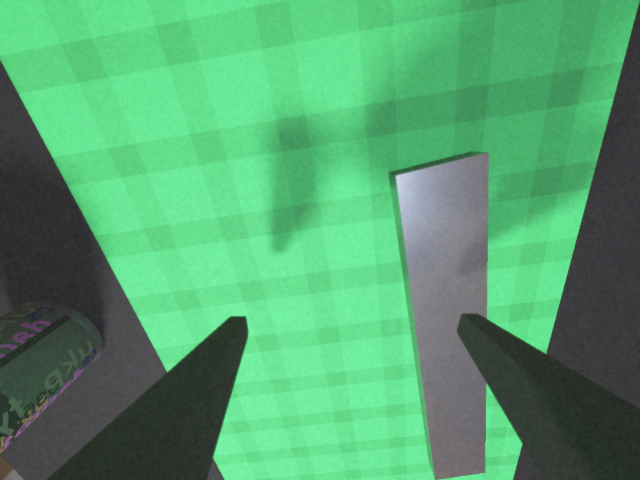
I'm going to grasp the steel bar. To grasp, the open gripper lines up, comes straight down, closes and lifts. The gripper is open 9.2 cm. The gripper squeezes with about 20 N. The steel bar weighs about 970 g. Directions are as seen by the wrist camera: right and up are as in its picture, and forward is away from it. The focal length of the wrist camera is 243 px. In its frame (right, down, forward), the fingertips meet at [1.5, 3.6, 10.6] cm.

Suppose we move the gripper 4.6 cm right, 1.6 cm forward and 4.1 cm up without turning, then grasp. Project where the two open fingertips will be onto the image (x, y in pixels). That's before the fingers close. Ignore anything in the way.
[349, 231] and [533, 230]

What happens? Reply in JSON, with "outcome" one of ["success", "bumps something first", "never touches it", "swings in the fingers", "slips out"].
{"outcome": "swings in the fingers"}

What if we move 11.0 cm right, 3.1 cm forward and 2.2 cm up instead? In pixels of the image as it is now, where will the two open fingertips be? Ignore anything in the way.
[459, 265] and [622, 264]

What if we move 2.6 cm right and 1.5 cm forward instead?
[309, 314] and [494, 312]

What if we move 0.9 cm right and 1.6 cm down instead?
[267, 360] and [478, 358]

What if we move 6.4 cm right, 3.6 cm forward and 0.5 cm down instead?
[375, 311] and [533, 309]

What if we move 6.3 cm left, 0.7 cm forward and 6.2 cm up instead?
[116, 185] and [314, 184]

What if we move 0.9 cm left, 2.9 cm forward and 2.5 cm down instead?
[247, 351] and [413, 349]

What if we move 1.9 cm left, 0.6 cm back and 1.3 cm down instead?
[196, 361] and [420, 358]

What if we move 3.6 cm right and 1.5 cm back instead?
[333, 338] and [579, 336]
